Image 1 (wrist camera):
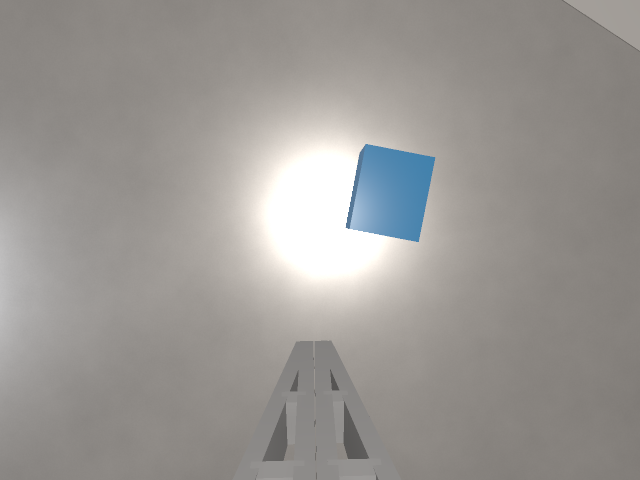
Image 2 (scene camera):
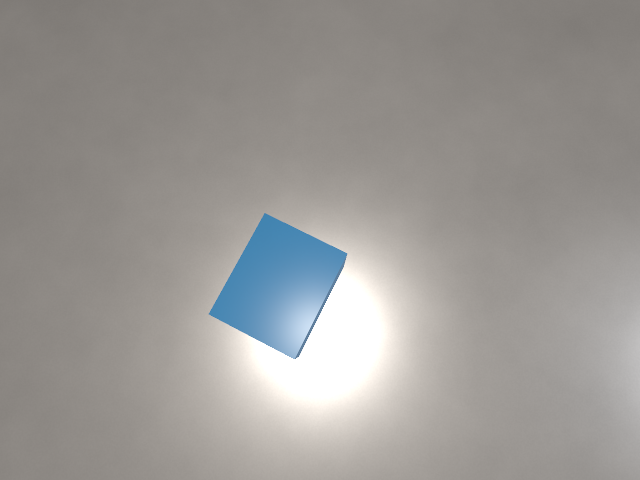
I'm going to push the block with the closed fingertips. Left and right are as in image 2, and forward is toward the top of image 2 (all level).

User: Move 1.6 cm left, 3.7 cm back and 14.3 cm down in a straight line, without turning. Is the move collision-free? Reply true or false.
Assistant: true
